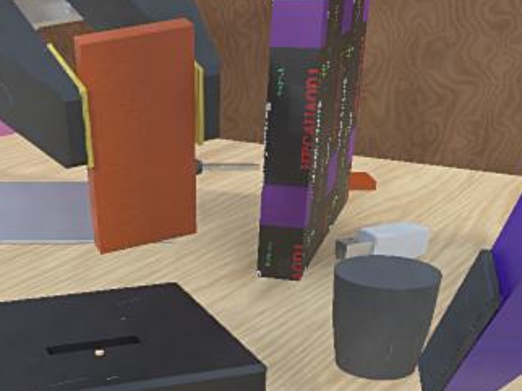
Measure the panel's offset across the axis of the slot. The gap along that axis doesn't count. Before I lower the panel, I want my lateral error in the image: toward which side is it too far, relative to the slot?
The right.
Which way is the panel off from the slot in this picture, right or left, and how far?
Right, 12.7 mm
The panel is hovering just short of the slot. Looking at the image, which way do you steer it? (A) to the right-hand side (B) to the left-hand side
B
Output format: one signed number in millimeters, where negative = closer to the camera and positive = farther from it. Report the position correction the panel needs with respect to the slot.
4.8
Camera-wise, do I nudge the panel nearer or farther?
farther
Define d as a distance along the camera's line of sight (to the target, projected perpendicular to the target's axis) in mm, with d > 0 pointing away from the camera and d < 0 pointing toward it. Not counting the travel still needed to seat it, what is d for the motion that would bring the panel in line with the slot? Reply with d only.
4.8
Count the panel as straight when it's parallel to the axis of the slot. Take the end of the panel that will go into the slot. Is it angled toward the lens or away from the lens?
Away from the lens
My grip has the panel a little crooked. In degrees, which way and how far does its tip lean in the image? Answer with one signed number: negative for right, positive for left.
-3°
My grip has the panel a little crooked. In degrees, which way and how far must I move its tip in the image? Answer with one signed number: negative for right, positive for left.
3°
